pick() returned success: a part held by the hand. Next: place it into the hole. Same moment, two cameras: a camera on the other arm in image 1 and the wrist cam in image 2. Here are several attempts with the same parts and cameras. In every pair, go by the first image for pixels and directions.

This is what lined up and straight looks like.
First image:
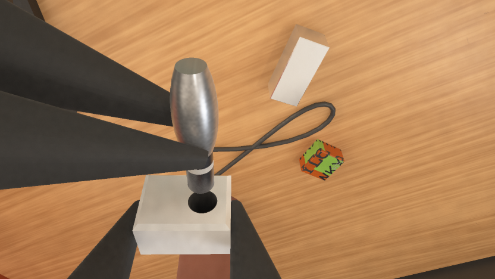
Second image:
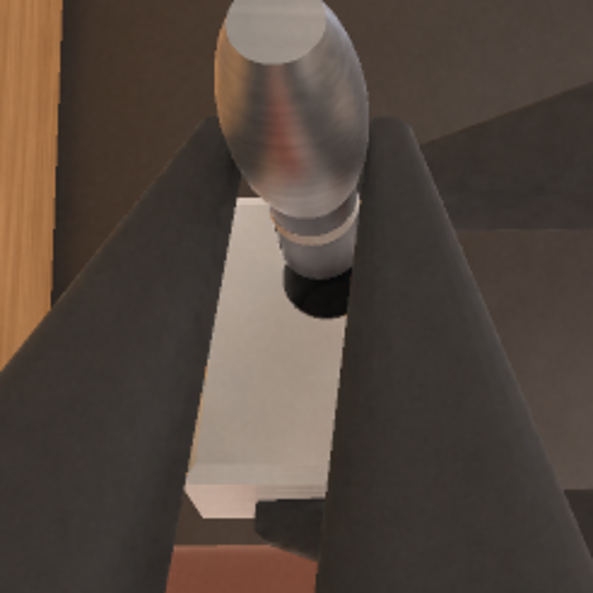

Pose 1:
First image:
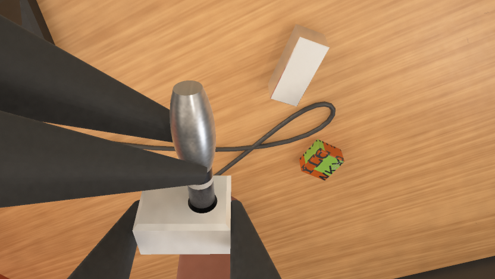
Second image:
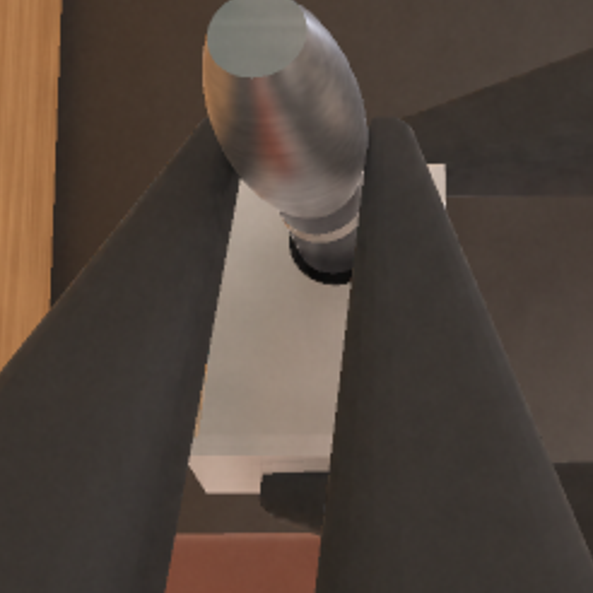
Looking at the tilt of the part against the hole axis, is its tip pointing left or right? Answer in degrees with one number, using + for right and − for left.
2

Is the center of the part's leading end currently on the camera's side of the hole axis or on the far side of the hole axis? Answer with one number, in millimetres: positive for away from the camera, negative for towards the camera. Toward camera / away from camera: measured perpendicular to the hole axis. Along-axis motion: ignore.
0.0

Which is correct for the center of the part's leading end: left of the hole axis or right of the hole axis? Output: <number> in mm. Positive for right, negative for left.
0.0

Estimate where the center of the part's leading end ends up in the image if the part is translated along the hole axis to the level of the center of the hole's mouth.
x=202, y=201

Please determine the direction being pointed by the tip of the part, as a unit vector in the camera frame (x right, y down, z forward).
[0.00, 0.76, 0.65]
